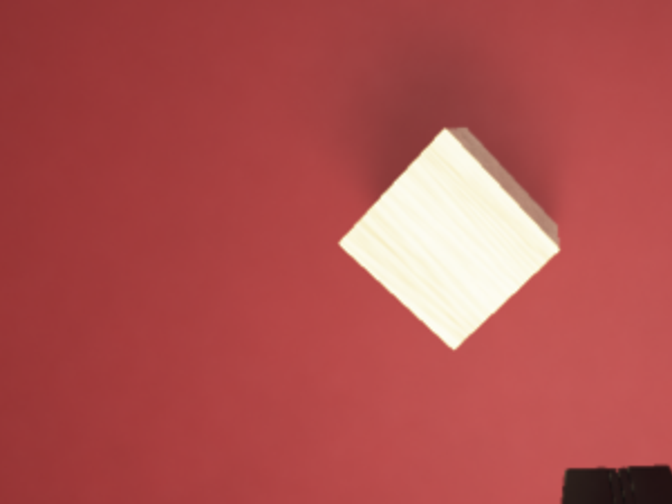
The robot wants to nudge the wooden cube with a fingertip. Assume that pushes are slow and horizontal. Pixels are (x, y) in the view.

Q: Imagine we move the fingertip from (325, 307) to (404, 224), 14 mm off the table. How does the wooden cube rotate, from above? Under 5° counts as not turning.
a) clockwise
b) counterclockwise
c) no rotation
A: a
